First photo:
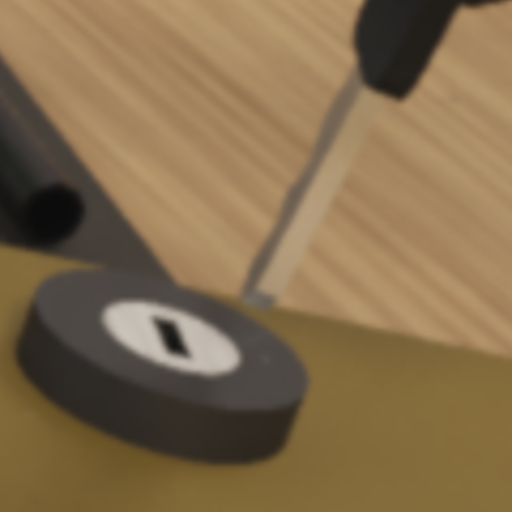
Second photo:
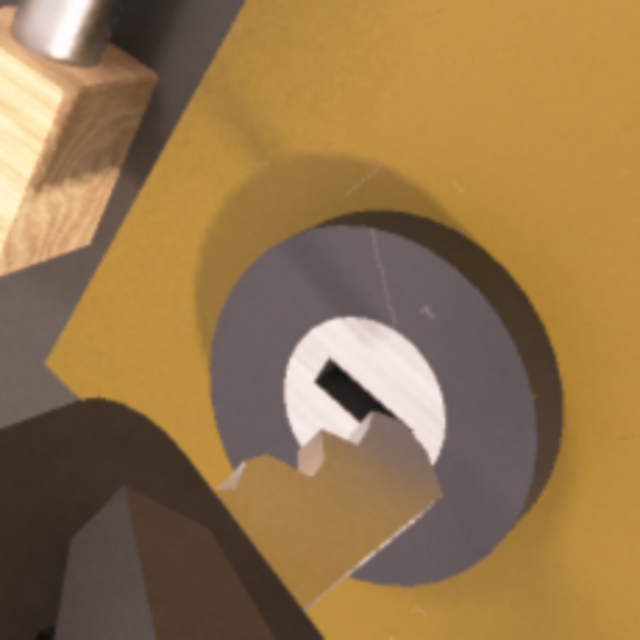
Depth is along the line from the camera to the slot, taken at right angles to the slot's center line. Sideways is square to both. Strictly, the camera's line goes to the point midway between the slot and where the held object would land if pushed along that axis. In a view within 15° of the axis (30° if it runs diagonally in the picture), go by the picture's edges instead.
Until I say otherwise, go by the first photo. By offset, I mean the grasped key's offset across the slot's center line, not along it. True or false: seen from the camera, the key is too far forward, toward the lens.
True
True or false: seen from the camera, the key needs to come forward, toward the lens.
False
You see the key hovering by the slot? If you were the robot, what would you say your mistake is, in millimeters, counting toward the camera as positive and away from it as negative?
+4 mm
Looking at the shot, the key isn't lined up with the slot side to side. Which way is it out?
Right
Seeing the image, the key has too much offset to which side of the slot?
The right
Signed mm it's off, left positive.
-7 mm
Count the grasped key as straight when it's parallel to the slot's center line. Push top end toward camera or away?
toward
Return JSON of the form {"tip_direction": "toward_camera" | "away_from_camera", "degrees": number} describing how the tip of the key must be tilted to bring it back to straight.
{"tip_direction": "away_from_camera", "degrees": 3}
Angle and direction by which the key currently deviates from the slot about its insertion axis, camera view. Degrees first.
10° clockwise
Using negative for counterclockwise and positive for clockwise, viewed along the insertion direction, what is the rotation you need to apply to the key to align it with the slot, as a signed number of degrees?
-10°
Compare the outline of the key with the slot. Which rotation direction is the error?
Clockwise
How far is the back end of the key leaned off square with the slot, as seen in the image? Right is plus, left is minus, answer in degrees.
7°
